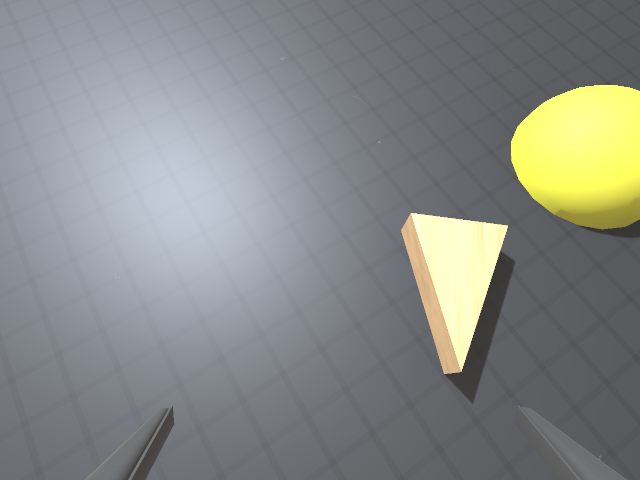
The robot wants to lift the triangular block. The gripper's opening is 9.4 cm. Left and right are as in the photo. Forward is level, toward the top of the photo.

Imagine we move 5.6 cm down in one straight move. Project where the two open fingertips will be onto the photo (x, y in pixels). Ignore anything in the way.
(220, 406) and (446, 406)

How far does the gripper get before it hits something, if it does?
About 3.8 cm

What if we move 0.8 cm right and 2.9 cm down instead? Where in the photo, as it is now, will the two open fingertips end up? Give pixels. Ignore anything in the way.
(225, 409) and (494, 409)

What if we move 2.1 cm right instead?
(251, 414) and (590, 414)
